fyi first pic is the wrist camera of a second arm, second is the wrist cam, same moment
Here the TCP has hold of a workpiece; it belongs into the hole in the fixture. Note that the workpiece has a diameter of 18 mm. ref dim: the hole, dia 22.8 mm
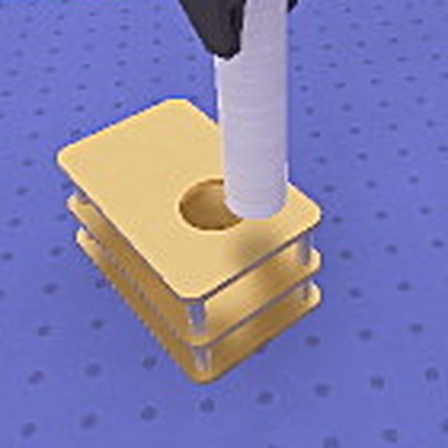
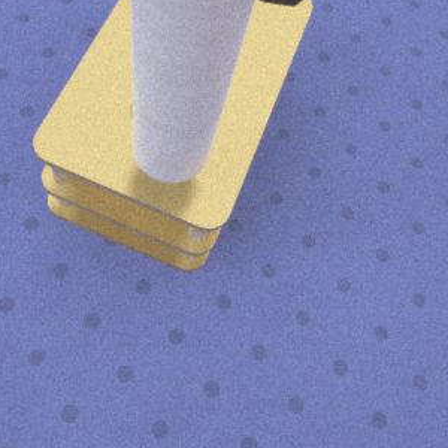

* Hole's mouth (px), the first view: [216, 203]
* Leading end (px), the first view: [256, 196]
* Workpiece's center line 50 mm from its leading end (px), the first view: [250, 57]
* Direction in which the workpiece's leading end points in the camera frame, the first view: [-0.01, 0.79, 0.62]
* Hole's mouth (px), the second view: [175, 111]
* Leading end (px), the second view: [171, 146]
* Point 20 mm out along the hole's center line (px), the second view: [183, 67]
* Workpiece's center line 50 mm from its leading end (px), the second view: [190, 9]
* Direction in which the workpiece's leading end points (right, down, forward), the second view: [-0.12, 0.41, 0.90]
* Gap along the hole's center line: 11 mm
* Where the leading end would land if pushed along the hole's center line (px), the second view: [167, 166]
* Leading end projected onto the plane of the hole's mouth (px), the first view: [257, 224]

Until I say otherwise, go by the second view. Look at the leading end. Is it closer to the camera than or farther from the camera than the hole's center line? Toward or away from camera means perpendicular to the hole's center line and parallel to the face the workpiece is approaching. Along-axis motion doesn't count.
Closer

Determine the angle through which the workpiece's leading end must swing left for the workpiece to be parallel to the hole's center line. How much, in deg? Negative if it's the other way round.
2

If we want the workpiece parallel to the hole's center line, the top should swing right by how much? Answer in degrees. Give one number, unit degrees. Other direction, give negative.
2

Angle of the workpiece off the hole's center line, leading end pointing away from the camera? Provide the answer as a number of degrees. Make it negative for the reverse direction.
2

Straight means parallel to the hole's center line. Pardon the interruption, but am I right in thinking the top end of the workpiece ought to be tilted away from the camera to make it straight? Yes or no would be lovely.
Yes
